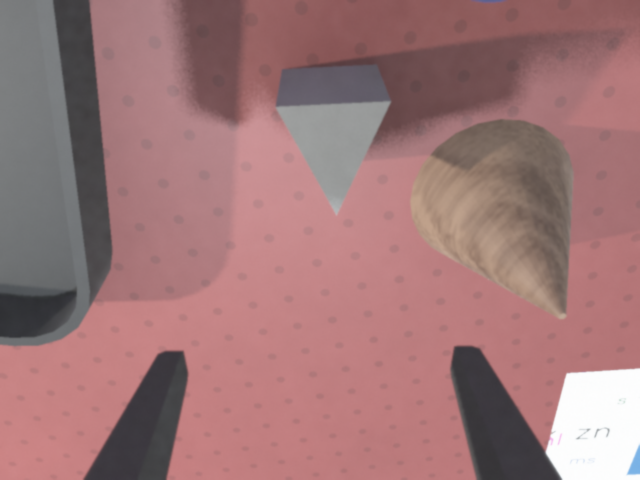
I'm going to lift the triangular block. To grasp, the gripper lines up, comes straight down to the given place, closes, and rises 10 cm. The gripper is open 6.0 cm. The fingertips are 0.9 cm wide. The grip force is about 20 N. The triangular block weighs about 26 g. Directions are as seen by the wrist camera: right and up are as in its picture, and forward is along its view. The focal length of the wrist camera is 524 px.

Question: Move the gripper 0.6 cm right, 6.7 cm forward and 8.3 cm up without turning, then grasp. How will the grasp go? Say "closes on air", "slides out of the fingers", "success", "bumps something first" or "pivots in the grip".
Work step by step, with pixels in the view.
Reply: Open fingertips: [250, 83] and [420, 80]
Their height above the table: 1.2 cm
Way in: clear.
The fingers overlap it by 3.0 cm from their tips.
Width at the pads: 3.4 cm
Once gripped, the pads press on it head-on.
Weight: about 26 g
Center of mass: [332, 121], 1.2 cm horizontally from the middle of where it's gripped
The pads can hold that.
Answer: success

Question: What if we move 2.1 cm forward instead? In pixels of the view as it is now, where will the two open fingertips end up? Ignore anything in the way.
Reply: [206, 343] and [431, 339]

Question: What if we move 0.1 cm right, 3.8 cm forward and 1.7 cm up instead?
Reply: [221, 275] and [421, 272]

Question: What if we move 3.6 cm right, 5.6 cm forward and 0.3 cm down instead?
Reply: [336, 332] and [516, 329]

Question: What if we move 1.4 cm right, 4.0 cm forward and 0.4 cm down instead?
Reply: [266, 345] and [464, 341]

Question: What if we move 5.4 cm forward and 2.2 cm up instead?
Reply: [228, 257] and [410, 254]

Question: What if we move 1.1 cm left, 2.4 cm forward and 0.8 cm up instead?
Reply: [169, 310] and [391, 306]

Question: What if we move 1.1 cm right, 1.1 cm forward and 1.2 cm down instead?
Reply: [243, 400] and [487, 396]
